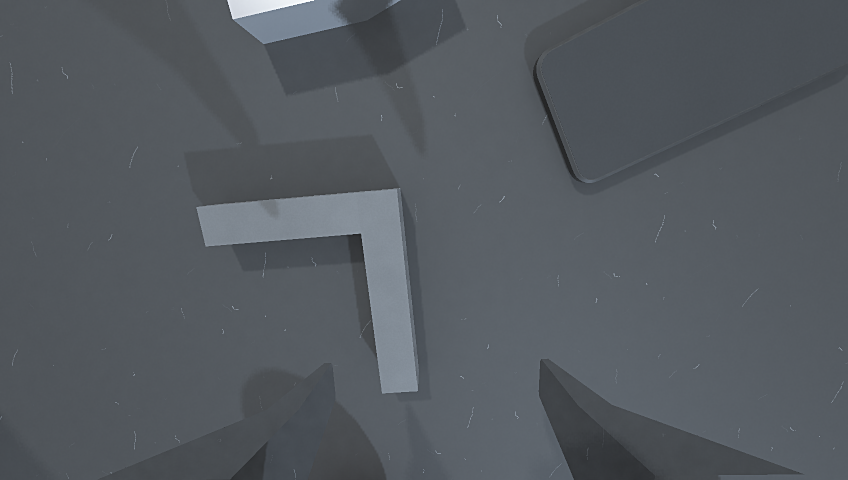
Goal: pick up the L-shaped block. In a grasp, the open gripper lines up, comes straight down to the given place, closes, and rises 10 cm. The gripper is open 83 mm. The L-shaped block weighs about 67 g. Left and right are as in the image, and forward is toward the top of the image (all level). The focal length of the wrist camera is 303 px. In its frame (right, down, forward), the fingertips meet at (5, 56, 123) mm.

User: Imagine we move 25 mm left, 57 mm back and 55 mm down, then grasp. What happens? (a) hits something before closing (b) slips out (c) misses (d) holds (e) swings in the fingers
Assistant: c

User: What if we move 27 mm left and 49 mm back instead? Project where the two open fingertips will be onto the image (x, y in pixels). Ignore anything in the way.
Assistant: (279, 477) and (468, 475)
